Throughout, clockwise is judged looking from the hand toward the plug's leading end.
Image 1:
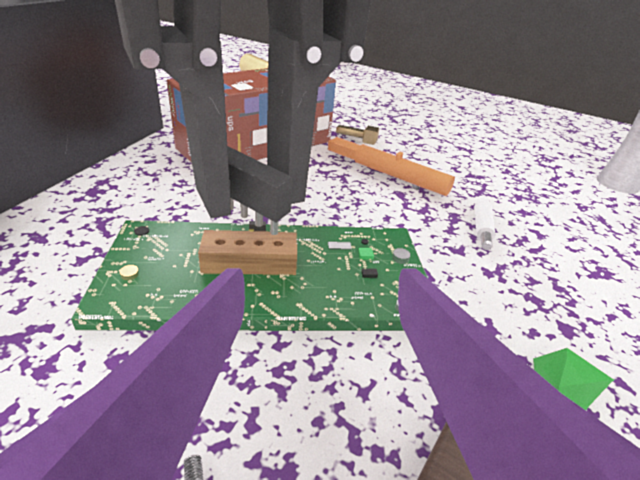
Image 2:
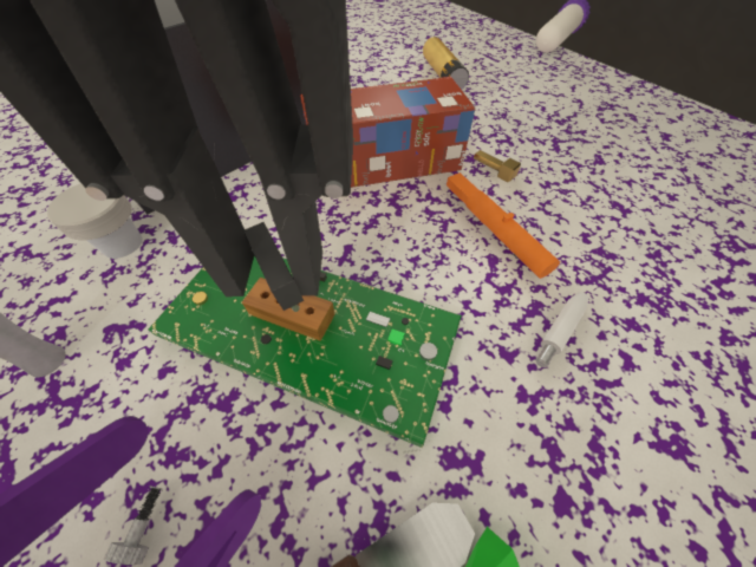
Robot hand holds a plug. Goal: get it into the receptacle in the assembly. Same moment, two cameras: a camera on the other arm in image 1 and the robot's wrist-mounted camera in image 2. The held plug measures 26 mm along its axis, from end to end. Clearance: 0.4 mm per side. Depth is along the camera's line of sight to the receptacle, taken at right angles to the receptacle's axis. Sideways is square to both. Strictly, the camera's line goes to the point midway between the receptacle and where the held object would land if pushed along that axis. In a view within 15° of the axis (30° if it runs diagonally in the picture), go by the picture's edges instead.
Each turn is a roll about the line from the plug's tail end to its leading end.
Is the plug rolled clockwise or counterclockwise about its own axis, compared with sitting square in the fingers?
counterclockwise

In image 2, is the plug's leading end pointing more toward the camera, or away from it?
away
